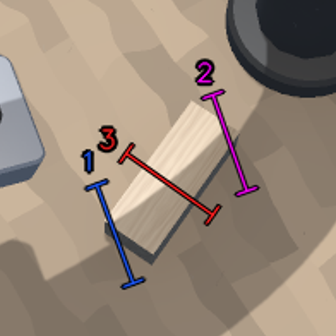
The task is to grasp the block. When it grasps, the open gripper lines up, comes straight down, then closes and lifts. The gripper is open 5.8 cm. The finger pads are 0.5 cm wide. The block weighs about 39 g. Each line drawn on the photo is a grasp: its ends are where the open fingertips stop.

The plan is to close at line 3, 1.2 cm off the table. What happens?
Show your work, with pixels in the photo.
Open fingertips: (126, 153) and (212, 214)
Way in: clear.
The fingers overlap it by 1.3 cm from their tips.
Width at the pads: 3.0 cm
Once gripped, the pads press on it head-on.
Weight: about 39 g
Center of mass: (171, 182), 0.1 cm horizontally from the middle of where it's gripped
The pads can hold that.
Answer: It's held firmly, and lifts cleanly.
